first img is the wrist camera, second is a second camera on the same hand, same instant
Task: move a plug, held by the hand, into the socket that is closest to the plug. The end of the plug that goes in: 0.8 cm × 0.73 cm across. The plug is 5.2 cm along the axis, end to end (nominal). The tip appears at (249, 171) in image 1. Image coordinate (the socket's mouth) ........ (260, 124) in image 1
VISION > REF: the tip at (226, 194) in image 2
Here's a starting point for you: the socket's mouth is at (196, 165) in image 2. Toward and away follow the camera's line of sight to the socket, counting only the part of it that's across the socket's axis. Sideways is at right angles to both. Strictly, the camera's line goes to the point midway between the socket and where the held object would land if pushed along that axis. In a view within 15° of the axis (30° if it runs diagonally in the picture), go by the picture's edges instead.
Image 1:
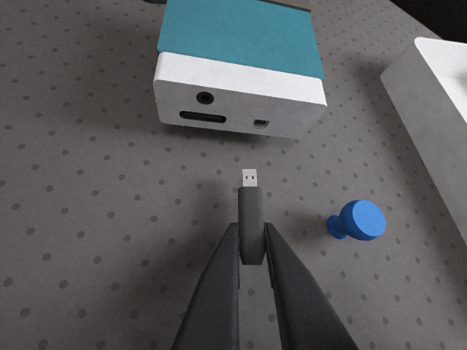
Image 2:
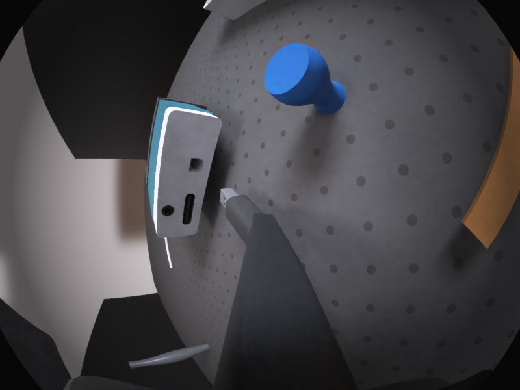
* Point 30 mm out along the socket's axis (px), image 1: (263, 167)
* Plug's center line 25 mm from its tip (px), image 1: (250, 211)
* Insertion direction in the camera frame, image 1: [0.00, -0.91, 0.41]
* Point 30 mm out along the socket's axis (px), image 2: (212, 187)
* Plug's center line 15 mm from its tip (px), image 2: (238, 209)
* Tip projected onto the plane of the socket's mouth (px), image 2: (209, 173)
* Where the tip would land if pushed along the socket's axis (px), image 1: (247, 133)

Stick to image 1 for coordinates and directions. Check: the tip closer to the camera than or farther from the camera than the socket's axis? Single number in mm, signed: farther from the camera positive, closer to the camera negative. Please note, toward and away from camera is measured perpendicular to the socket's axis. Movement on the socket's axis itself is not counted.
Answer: 8.7

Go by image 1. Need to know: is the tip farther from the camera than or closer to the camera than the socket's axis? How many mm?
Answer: 8.7 mm farther

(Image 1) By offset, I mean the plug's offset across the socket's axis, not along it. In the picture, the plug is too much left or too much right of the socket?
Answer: Too much left

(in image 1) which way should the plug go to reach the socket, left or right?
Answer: right

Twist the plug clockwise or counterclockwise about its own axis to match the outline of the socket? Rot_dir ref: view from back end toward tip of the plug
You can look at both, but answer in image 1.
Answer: Clockwise

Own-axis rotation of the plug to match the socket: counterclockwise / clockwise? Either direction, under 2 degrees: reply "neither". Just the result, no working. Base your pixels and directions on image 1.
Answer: Clockwise
